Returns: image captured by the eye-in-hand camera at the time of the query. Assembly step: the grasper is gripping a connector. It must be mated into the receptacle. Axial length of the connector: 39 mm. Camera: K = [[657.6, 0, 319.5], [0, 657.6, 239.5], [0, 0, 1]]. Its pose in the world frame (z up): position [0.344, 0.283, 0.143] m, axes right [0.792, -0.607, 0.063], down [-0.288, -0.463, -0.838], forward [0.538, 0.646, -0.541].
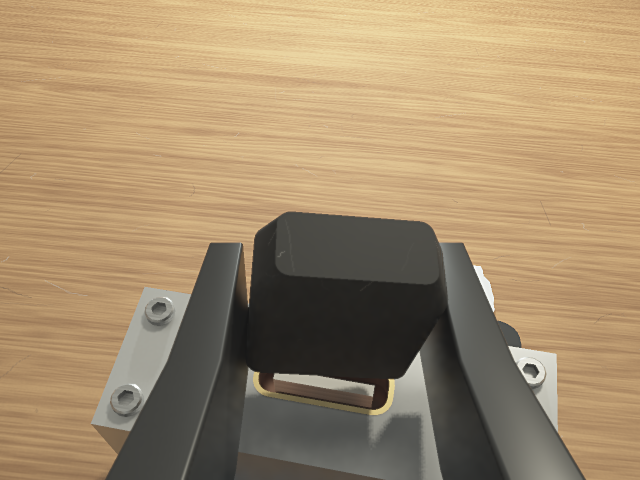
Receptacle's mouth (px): x=323, y=380
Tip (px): x=321, y=357
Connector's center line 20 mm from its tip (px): x=337, y=309
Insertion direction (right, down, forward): [0.01, 0.57, 0.82]
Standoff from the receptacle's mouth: 6.9 mm
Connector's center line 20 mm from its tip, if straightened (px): x=320, y=306
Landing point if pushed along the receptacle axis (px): x=321, y=372
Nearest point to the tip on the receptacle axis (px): x=323, y=366

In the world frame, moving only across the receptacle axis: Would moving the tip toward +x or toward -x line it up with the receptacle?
-x

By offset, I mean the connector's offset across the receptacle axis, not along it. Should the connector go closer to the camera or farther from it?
Closer

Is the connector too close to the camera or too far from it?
Too far

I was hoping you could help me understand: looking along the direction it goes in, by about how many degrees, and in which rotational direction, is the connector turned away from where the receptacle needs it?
11° counterclockwise

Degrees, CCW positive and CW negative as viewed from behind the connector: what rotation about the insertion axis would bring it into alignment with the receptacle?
-11°

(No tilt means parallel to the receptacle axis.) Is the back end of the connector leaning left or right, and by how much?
Right, 8°

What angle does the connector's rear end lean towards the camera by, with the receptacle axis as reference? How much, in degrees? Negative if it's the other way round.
1

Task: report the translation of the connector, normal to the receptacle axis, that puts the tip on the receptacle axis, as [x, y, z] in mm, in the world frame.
[-0.7, -1.6, -0.7]

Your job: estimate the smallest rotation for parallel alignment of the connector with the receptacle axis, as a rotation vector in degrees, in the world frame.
[-5, -5, -3]
